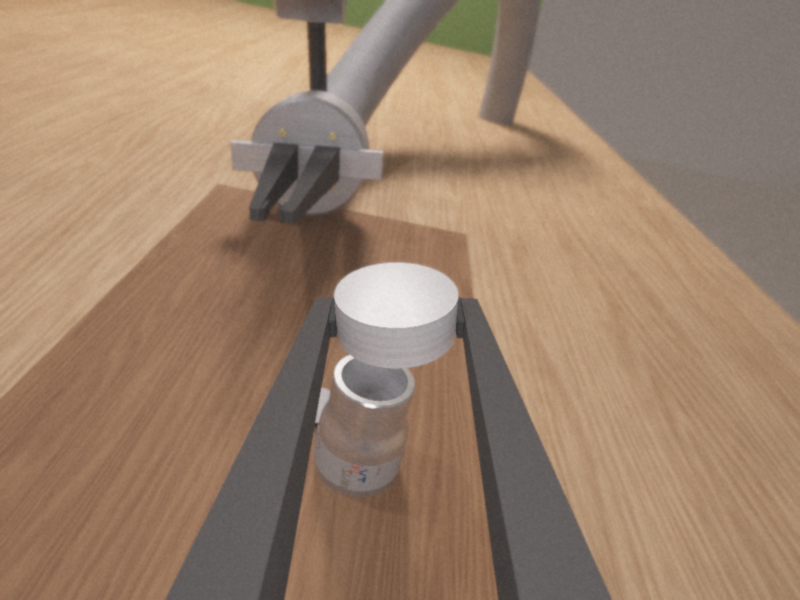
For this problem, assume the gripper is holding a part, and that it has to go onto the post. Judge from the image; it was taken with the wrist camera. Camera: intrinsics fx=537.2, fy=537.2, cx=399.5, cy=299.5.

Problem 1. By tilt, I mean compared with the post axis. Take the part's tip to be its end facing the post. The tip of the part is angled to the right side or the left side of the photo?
It is angled to the right side.

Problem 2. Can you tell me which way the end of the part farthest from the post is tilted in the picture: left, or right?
Left

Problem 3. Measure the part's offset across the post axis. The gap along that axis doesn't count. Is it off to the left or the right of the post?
right

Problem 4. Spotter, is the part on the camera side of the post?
Yes

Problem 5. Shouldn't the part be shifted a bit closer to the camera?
No

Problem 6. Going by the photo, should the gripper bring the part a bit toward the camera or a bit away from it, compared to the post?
A bit away from the camera, 16.7 mm.
